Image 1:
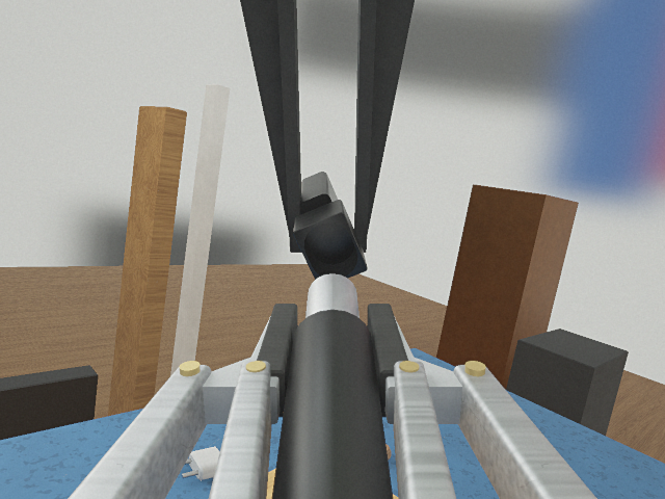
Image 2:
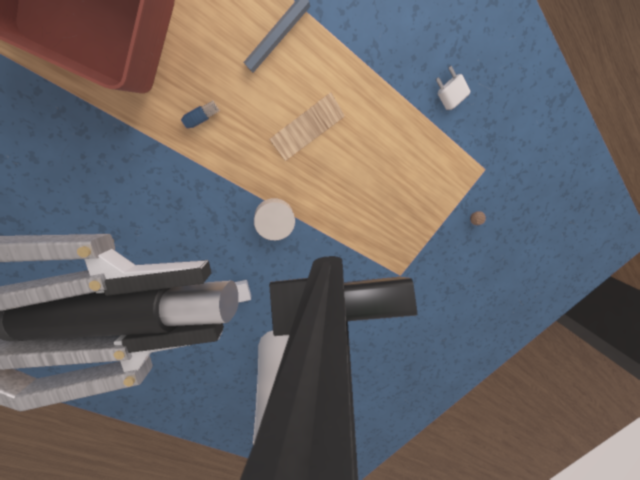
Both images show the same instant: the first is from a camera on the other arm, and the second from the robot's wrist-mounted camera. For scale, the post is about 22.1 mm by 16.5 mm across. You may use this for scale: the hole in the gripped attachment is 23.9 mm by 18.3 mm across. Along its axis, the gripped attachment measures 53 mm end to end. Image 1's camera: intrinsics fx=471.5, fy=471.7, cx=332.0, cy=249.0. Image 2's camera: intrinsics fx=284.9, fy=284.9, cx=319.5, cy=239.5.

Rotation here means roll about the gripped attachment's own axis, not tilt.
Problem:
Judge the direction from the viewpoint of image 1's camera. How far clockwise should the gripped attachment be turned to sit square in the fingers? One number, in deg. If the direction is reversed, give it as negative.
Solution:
23
